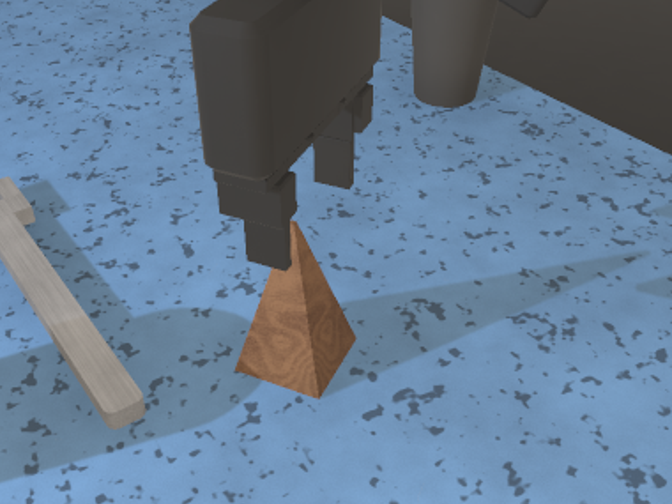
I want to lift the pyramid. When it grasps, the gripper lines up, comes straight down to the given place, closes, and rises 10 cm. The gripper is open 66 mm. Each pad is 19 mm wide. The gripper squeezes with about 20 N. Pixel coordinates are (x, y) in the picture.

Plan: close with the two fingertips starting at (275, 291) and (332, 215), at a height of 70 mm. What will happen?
It's held firmly, and lifts cleanly.
